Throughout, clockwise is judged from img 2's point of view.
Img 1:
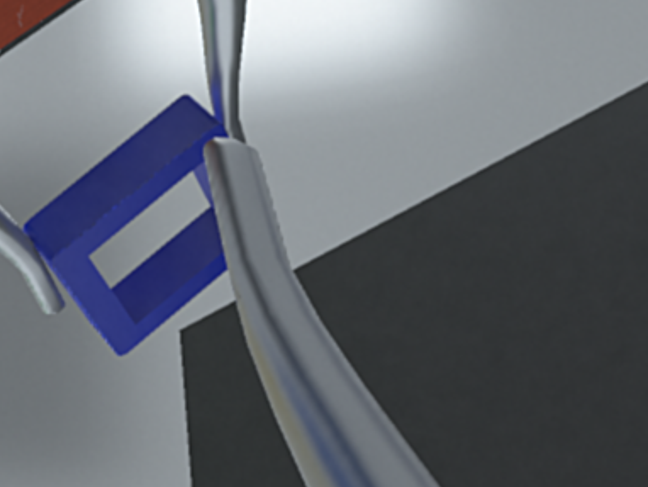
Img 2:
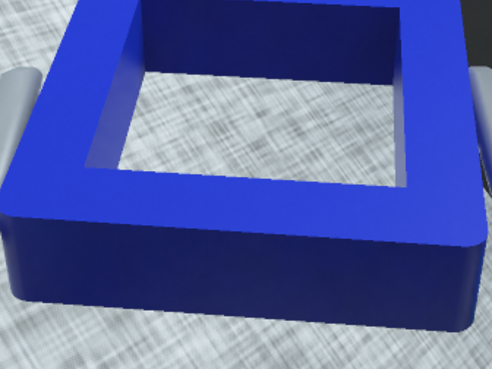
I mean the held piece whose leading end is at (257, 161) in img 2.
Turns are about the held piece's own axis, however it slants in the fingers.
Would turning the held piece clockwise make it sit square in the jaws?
no
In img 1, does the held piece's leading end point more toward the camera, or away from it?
toward
